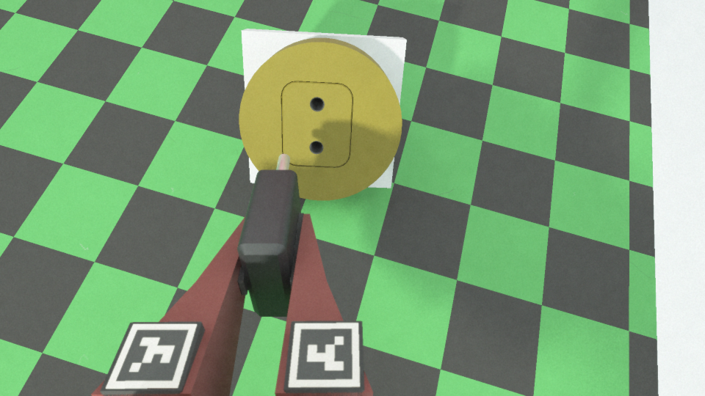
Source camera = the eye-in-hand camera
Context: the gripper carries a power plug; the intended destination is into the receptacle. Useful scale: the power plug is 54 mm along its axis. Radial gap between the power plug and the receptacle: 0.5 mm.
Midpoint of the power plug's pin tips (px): [287, 176]
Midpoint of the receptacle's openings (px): [316, 126]
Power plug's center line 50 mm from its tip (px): [269, 278]
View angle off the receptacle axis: 16°
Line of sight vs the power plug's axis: 40°
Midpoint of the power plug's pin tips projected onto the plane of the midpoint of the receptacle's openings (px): [292, 159]

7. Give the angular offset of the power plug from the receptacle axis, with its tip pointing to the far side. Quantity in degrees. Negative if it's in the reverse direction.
-16

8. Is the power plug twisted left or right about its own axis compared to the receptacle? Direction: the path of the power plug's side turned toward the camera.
Left

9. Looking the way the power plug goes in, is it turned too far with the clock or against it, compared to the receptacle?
Against it

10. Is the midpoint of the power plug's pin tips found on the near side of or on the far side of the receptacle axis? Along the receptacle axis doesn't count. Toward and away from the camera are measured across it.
Far side

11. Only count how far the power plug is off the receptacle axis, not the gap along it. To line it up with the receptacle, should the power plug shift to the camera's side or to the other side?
the camera's side

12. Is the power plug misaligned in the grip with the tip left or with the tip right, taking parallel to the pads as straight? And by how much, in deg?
0°

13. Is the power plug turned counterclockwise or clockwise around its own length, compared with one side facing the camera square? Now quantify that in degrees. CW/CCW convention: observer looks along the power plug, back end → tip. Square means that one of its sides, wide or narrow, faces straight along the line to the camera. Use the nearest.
Counterclockwise, 13°
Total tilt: 16°
